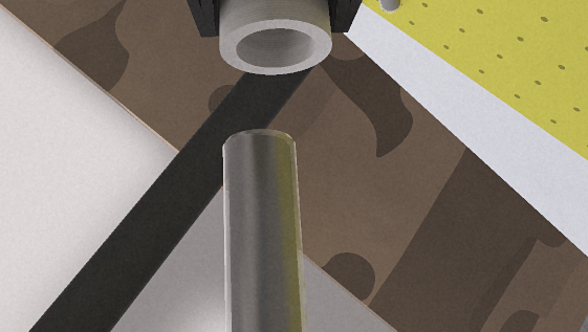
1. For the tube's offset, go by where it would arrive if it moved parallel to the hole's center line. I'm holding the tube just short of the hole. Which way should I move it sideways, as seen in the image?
Right.
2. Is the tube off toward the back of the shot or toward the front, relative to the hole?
Toward the front
